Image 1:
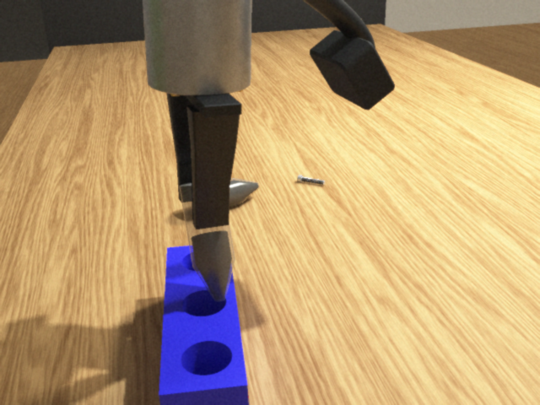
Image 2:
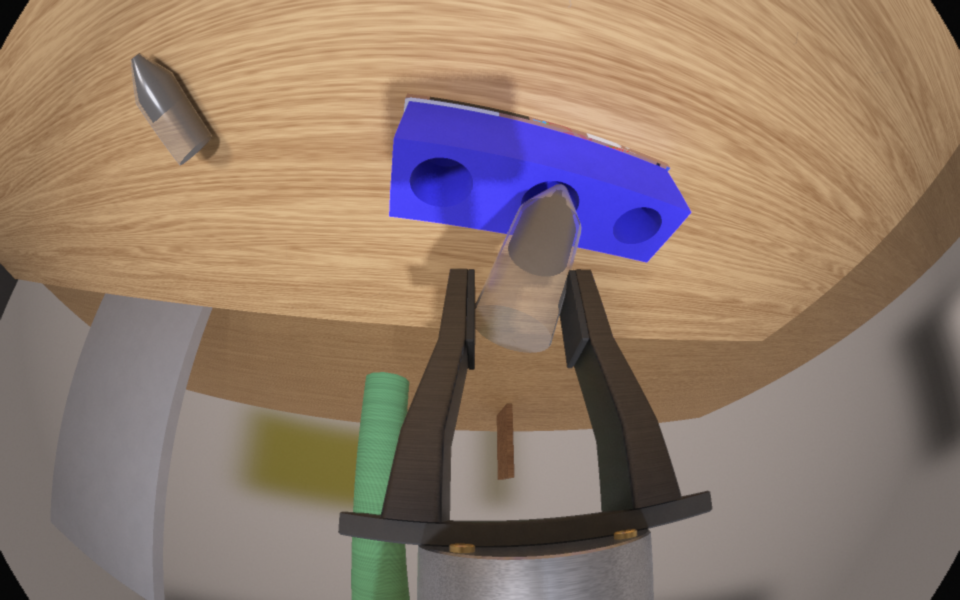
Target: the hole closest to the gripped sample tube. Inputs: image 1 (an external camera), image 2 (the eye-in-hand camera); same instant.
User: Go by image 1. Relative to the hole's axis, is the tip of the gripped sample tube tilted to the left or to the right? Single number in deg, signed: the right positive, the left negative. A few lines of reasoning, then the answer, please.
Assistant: Tip at [220, 299]
30 mm back along its center line: [212, 252]
If it were straight, that would be at [216, 258]
The difference has a component of 3.7 px to the left
At about 1.66 px/mm, that's 3.7 / 1.66 = 2.2 mm
Its back end leans asin(2.2 / 30) = 4° that way, so its tip points to the right
=> 4
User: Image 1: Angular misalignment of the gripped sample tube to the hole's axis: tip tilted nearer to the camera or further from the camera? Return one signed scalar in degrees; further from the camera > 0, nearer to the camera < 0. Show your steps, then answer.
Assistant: If it were straight, the gripped sample tube would be seen about 55° from end-on
It's seen about 75° from end-on
Its back end leans 75 - 55 = 20° further from the camera, so its tip points nearer to the camera
=> -20
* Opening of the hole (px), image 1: [204, 302]
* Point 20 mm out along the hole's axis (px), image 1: [201, 275]
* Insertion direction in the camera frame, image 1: [0.03, 0.90, 0.44]
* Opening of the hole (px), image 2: [550, 204]
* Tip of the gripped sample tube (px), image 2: [559, 190]
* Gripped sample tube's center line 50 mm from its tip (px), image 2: [531, 273]
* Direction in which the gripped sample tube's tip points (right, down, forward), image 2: [0.35, -0.79, 0.51]
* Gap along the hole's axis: 1.3 mm
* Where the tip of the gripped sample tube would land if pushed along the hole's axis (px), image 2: [559, 188]
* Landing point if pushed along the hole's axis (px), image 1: [220, 301]
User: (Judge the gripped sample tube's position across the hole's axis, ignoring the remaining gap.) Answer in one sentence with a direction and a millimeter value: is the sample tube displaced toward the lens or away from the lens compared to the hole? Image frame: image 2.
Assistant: It is displaced 8.2 mm toward the lens.
